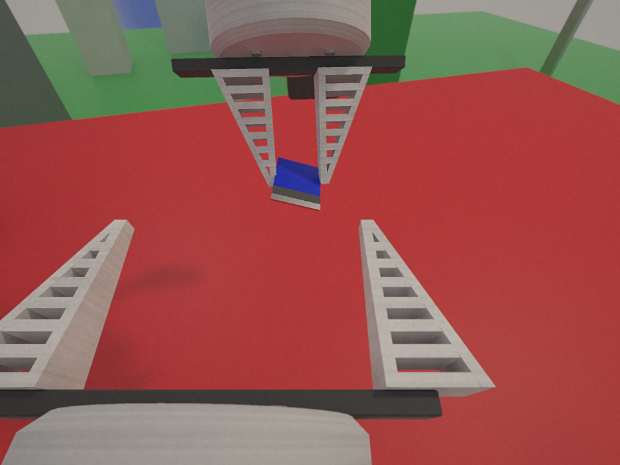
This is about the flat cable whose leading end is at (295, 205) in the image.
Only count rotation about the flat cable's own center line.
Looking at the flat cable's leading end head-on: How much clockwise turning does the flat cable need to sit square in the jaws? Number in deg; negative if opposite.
-15
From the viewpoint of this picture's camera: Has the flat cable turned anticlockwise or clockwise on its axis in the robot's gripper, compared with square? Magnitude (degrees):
Clockwise, 15°
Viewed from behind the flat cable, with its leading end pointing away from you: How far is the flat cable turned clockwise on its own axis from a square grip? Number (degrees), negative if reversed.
-15
